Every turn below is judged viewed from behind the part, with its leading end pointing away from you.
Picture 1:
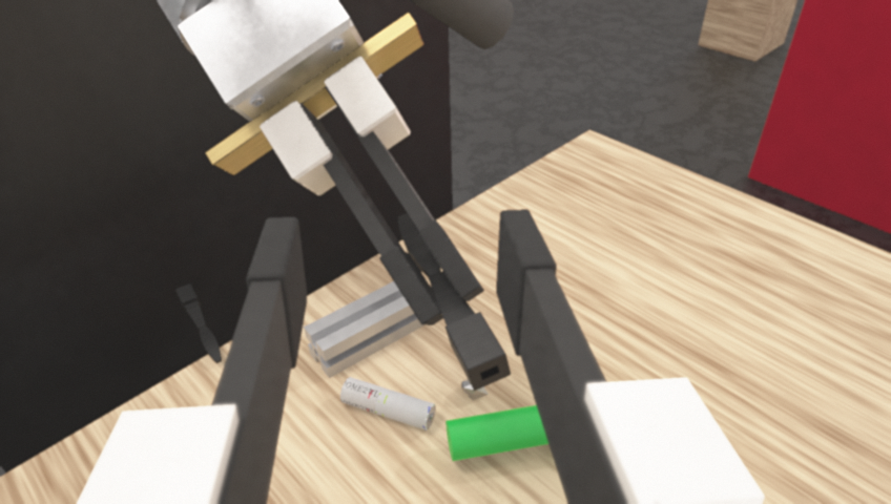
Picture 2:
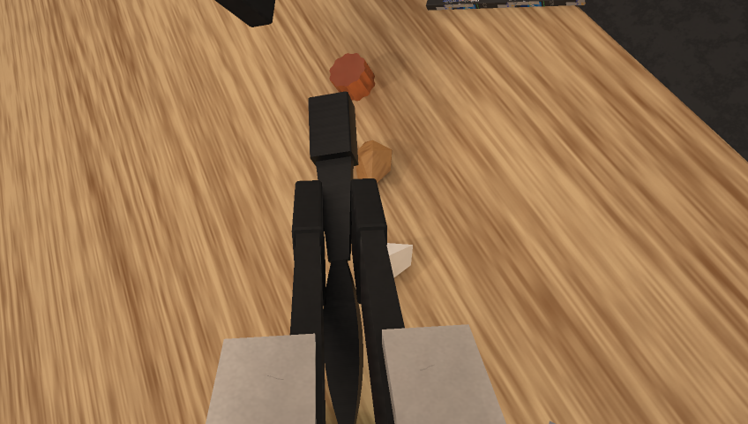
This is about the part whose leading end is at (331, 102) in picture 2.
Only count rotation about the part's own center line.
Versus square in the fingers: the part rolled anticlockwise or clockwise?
Anticlockwise
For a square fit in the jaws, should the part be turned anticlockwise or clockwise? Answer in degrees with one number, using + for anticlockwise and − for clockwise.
-15
